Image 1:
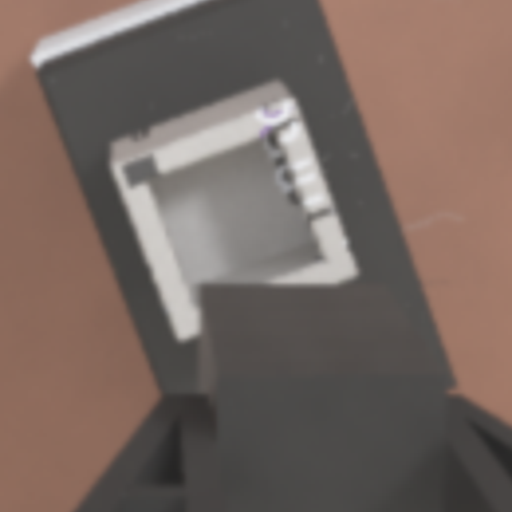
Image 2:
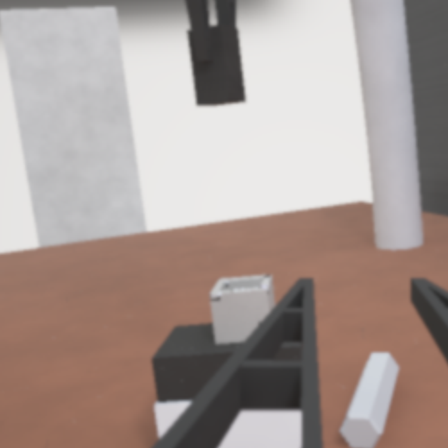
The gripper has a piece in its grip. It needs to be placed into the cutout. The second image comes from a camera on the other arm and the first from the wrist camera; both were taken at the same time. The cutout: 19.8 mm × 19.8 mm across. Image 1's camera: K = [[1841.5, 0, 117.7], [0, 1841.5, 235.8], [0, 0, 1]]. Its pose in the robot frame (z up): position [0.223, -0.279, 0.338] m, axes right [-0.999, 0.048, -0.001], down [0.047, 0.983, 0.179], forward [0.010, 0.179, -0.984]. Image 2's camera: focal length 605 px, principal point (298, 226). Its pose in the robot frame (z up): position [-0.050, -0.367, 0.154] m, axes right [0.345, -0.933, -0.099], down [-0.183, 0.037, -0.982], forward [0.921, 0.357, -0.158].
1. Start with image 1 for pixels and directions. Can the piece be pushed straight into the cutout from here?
Not yet. Roll the piece 21 degrees anticlockwise, as seen from its back end. Then slide it straight in.
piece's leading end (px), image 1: (290, 373)
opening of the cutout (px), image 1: (235, 221)
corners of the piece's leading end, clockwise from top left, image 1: (198, 283), (383, 282), (379, 460), (198, 461)
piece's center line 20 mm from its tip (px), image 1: (311, 432)
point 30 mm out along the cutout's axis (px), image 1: (250, 262)
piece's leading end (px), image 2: (221, 104)
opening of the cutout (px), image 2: (241, 283)
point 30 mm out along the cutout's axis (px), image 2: (234, 223)
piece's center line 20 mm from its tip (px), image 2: (216, 60)
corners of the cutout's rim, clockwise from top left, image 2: (225, 280), (263, 276), (259, 287), (218, 290)
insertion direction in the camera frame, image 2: [0.10, 0.98, 0.16]
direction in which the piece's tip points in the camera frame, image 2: [0.10, 0.98, 0.16]
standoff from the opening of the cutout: 87 mm
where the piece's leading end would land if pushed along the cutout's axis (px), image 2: (242, 283)
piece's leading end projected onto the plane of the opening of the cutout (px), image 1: (234, 218)

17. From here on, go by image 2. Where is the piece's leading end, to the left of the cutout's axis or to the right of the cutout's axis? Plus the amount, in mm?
0 mm

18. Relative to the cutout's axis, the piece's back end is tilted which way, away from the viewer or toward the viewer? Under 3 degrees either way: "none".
none
